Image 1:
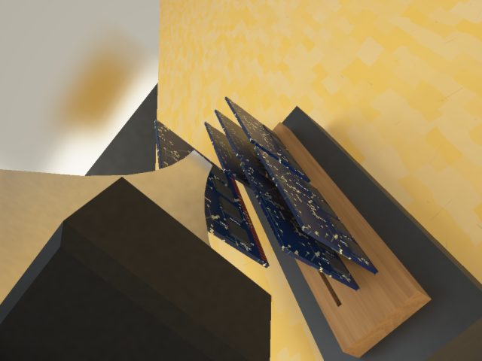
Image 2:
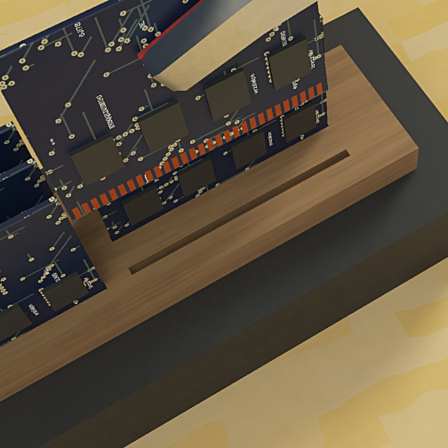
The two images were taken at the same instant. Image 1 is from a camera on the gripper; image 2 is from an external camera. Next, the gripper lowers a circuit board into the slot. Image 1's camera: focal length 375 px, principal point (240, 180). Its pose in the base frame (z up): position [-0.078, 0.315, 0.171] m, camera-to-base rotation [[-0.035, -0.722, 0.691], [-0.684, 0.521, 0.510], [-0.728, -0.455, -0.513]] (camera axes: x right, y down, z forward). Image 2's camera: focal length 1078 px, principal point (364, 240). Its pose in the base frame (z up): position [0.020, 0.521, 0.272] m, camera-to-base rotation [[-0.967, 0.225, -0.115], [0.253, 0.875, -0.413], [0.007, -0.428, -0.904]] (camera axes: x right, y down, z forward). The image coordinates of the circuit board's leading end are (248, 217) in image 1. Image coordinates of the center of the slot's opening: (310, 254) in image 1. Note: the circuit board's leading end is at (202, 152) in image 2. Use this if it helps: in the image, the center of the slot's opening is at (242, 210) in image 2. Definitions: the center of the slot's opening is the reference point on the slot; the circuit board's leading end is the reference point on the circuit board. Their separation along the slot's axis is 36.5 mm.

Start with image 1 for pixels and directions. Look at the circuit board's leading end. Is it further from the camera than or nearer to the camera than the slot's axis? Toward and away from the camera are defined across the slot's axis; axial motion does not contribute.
Further
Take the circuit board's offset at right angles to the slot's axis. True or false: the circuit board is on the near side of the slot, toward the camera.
False
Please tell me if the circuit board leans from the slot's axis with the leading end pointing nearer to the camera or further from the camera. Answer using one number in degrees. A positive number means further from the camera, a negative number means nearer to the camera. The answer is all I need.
2
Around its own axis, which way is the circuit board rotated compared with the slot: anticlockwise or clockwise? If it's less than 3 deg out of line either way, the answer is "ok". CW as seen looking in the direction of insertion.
ok
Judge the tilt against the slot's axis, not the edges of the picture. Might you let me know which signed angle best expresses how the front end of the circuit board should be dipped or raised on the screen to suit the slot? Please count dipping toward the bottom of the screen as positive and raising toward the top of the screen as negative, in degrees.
-5°
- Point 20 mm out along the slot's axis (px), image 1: (282, 238)
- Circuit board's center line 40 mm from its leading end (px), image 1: (178, 167)
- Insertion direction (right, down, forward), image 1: [0.73, 0.45, 0.51]
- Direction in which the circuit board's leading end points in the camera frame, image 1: [0.67, 0.52, 0.53]
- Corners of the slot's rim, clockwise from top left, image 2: (129, 267), (344, 150), (348, 156), (133, 273)
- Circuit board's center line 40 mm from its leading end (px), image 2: (162, 22)
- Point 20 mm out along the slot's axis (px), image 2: (233, 169)
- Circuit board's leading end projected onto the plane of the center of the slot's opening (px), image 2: (222, 229)
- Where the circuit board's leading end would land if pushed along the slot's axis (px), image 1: (302, 248)
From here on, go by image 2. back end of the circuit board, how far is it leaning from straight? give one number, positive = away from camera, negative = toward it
+5°
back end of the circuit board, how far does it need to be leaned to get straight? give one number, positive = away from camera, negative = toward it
-5°
